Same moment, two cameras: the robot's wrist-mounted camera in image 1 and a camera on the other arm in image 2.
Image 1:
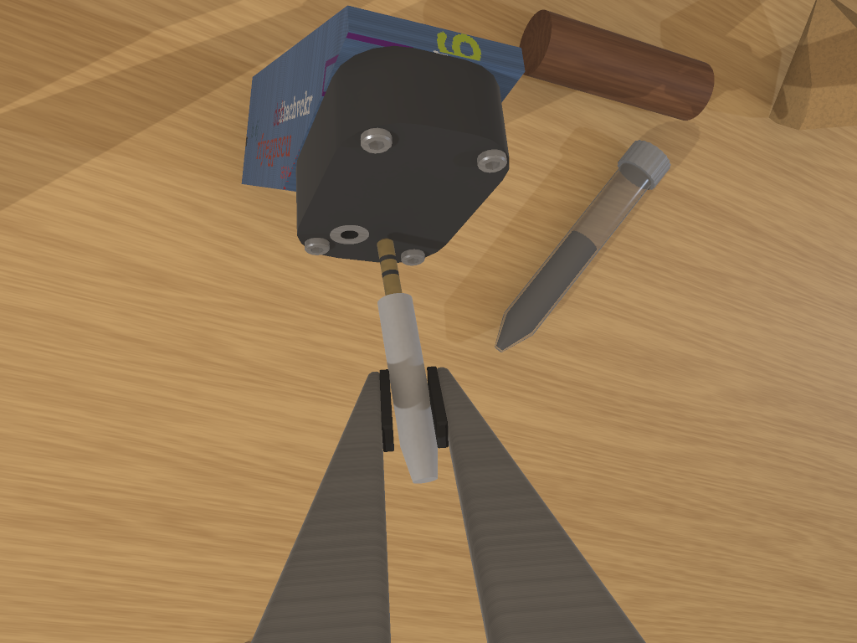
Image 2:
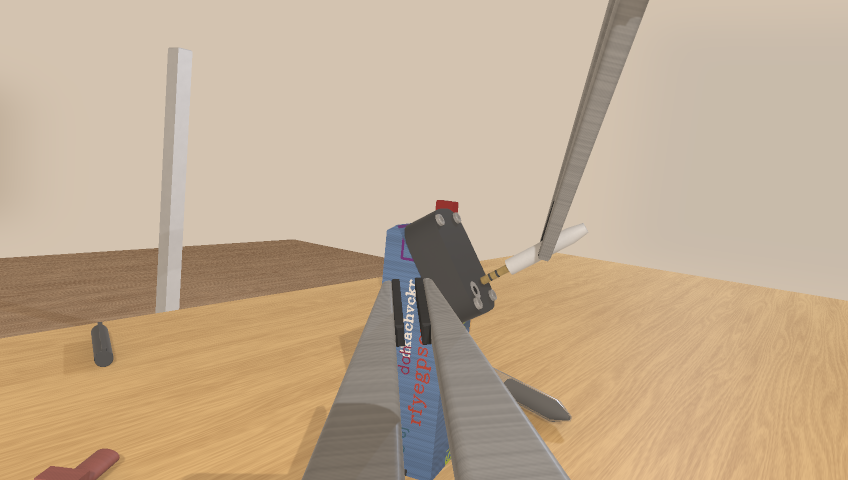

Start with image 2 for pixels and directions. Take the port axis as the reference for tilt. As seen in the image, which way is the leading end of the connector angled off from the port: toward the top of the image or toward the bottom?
bottom
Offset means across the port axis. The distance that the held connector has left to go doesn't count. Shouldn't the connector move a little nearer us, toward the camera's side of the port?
Yes
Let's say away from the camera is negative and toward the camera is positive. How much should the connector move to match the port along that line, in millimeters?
+7.0 mm
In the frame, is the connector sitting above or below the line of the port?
Above
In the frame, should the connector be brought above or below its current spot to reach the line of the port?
Below
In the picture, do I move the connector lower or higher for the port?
Move it lower in the picture.
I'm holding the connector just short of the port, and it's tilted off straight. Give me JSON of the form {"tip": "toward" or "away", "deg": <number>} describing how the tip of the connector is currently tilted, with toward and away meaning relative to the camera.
{"tip": "toward", "deg": 4}
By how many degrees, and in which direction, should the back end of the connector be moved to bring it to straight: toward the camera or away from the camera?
4°, toward the camera
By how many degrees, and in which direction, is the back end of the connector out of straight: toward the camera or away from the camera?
4°, away from the camera
